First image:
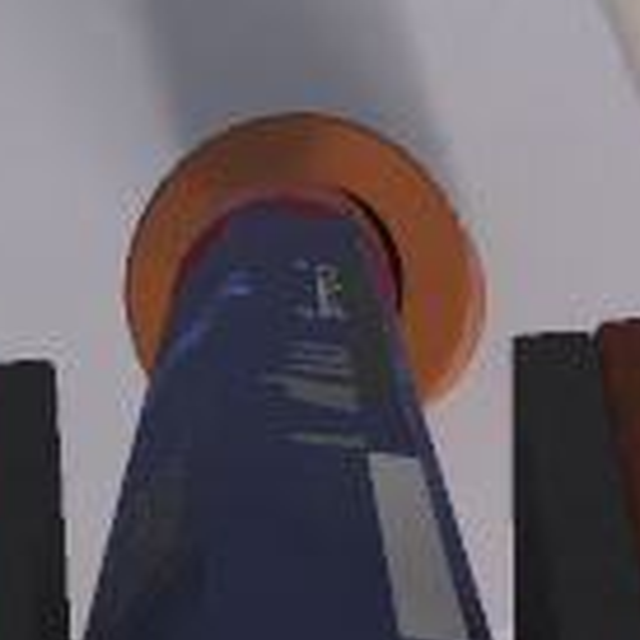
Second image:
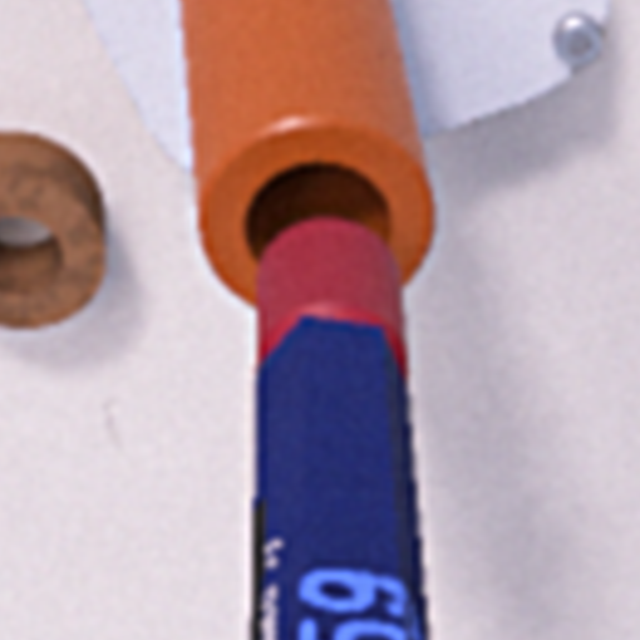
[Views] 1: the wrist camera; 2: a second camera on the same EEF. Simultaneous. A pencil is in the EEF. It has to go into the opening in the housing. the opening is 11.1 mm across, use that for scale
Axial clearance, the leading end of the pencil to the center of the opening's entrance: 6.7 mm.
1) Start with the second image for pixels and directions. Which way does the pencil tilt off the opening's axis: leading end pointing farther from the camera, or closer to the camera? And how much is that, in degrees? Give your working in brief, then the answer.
Leading end at [329, 279]
30 mm back along its center line: [337, 508]
If it were straight, that would be at [370, 552]
The difference has a component of 45.6 px closer to the camera
At about 12.16 px/mm, that's 45.6 / 12.16 = 3.8 mm
Its back end leans asin(3.8 / 30) = 7° that way, so its leading end points farther from the camera
=> Farther, 7°
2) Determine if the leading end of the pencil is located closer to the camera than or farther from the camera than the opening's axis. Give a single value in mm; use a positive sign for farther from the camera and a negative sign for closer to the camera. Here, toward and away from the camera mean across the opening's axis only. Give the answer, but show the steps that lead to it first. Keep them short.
Leading end at [329, 279], opening at [318, 227]
Gap along the axis ≈ 6.7 mm
Pushed straight in, it lands at [321, 228]
Its miss has a component of 1.3 px farther from the camera
Scale that way ≈ 11.64 px/mm
Offset = 1.3 / 11.64 = 0.1 mm
=> +0.1
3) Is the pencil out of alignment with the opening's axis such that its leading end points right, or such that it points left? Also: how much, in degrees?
Right, 3°
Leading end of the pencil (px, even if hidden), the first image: [282, 282]
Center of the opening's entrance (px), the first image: [296, 285]
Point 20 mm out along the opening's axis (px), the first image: [268, 279]
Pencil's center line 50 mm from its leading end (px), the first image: [287, 425]
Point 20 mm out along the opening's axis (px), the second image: [342, 390]
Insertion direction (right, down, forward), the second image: [-0.16, -0.73, 0.66]
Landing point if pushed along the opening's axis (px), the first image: [291, 284]
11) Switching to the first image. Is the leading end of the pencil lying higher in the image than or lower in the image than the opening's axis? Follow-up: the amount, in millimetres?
Higher, 0.1 mm
